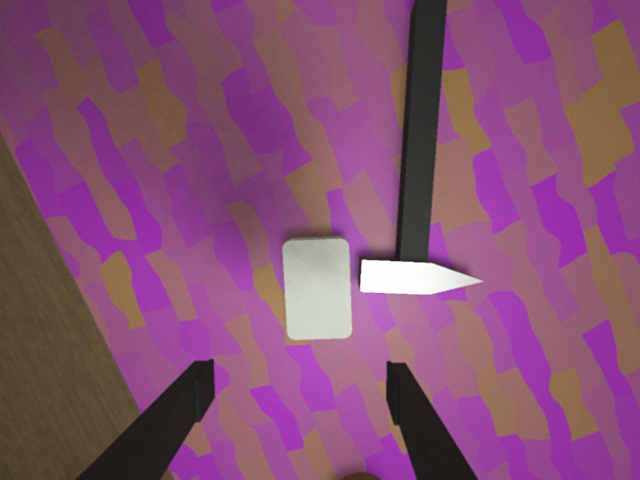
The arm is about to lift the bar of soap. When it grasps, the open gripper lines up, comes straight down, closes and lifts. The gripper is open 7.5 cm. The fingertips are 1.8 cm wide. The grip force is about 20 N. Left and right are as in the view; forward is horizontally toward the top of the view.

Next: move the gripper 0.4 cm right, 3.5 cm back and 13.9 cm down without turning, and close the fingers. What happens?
It's held firmly, and lifts cleanly.

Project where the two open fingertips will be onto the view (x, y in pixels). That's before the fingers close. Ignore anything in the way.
(277, 329) and (359, 330)

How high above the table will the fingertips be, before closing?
1.1 cm

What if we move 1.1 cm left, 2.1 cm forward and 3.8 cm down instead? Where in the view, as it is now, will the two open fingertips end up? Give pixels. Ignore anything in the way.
(219, 304) and (353, 305)

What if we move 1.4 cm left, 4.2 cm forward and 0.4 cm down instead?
(183, 282) and (353, 282)
